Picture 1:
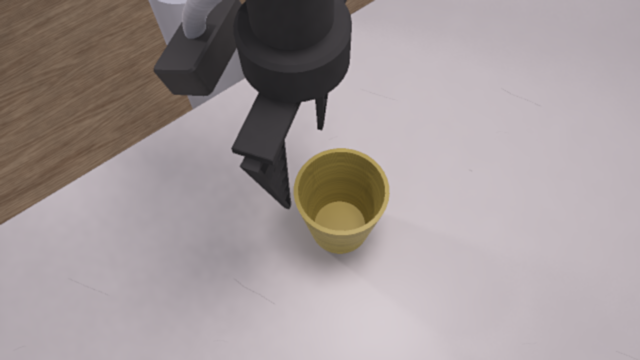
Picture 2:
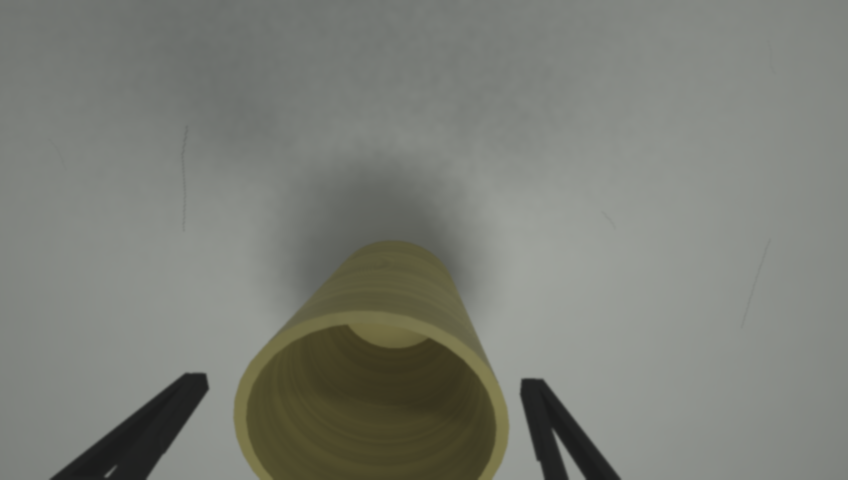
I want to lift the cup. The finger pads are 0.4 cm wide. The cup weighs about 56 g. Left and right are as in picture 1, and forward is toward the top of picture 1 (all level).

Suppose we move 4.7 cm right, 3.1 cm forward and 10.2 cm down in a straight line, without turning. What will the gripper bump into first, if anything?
The cup
